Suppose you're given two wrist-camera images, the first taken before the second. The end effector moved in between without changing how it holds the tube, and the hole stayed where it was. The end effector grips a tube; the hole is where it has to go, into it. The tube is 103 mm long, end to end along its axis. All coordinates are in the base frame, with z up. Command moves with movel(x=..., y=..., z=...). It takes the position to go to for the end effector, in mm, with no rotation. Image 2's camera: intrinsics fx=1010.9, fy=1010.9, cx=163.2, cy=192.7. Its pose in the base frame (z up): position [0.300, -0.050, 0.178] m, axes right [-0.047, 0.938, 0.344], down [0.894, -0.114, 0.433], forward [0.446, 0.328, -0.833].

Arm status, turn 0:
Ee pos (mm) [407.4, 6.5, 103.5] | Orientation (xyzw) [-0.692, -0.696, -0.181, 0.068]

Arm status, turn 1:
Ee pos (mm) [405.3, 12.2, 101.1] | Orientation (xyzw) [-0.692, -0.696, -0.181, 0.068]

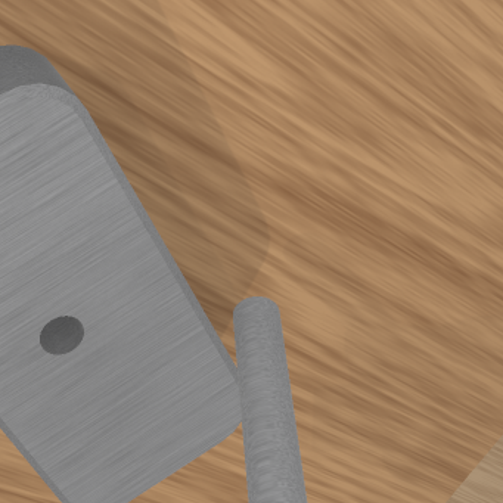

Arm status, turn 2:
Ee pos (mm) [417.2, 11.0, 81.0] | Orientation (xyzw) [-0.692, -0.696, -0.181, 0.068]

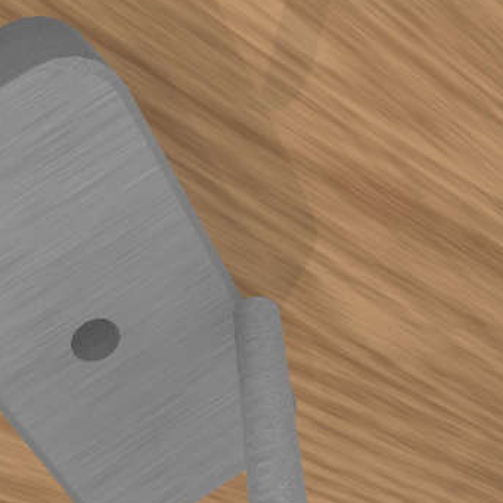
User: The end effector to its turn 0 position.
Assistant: movel(x=407.4, y=6.5, z=103.5)

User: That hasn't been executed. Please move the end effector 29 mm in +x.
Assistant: movel(x=446.2, y=11.0, z=81.0)
